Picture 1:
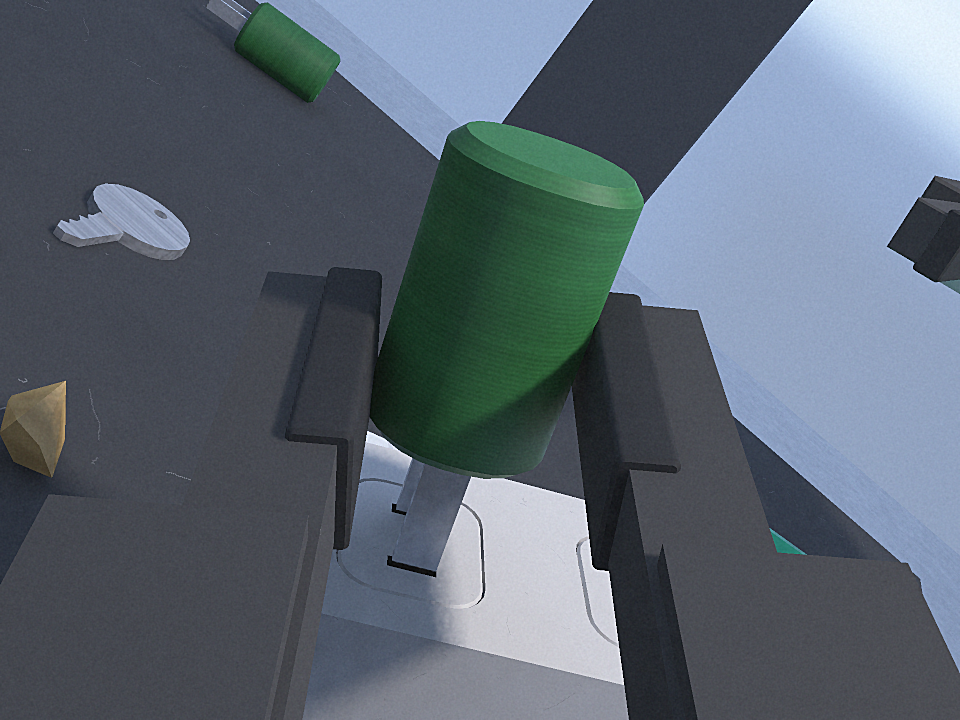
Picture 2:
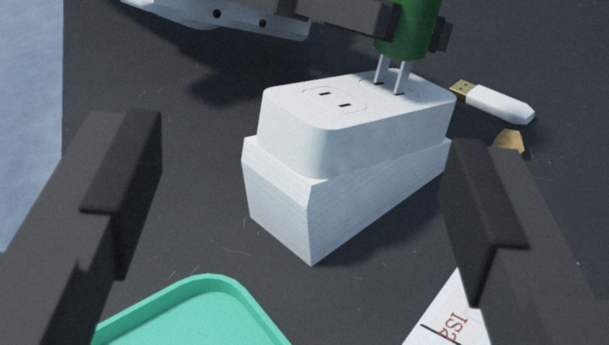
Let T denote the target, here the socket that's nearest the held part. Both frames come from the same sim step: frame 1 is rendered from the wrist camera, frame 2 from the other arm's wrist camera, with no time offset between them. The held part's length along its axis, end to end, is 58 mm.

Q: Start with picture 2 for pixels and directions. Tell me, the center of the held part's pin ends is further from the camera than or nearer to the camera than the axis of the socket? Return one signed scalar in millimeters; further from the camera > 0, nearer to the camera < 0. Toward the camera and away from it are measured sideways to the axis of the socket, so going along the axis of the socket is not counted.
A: 0.1
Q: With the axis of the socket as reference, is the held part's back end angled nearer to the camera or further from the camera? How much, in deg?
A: nearer, 1°
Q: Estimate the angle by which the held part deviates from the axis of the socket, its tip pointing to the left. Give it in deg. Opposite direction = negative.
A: 1
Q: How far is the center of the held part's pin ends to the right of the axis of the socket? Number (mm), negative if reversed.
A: -0.3
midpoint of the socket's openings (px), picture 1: (413, 538)
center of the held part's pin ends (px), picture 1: (414, 538)
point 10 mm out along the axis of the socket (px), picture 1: (433, 482)
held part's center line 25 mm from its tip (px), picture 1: (468, 388)
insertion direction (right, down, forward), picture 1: [-0.31, 0.85, 0.41]
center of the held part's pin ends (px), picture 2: (388, 87)
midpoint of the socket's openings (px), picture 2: (388, 88)
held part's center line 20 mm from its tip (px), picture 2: (399, 47)
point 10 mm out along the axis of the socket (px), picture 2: (394, 68)
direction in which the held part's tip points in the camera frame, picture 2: [-0.19, 0.85, 0.49]
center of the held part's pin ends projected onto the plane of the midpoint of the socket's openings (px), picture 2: (388, 88)
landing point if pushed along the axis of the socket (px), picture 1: (414, 540)
